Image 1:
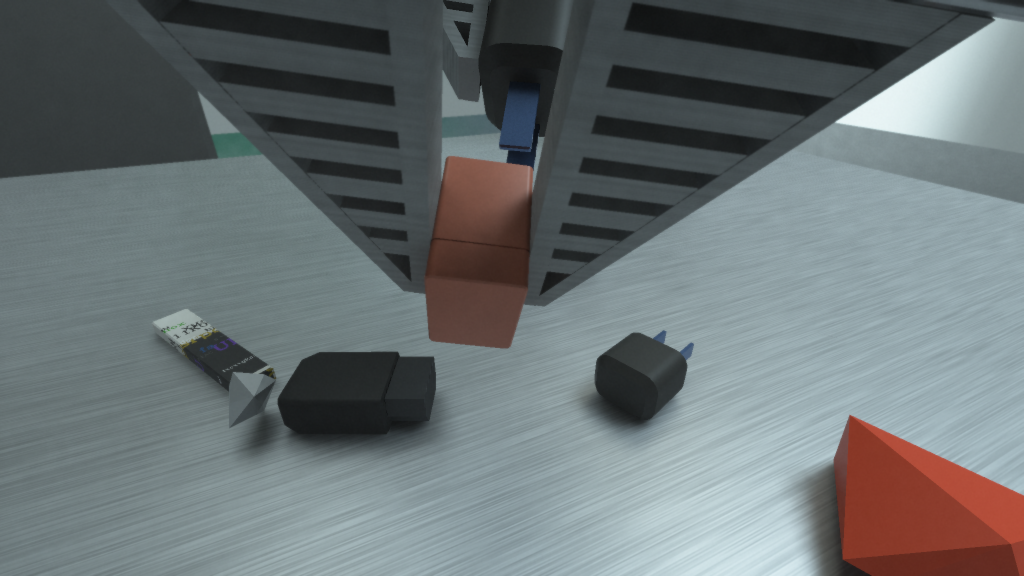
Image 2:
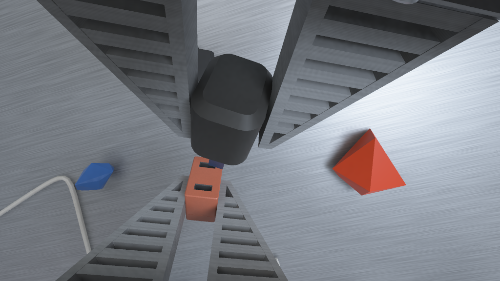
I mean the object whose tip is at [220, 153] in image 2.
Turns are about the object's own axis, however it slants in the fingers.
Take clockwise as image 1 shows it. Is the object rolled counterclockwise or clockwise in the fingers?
counterclockwise
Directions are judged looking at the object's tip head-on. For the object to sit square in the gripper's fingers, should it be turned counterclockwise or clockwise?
clockwise
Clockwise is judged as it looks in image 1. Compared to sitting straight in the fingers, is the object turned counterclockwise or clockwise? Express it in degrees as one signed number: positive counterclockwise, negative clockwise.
9
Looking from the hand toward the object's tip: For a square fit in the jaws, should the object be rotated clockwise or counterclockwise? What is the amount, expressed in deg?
9° counterclockwise
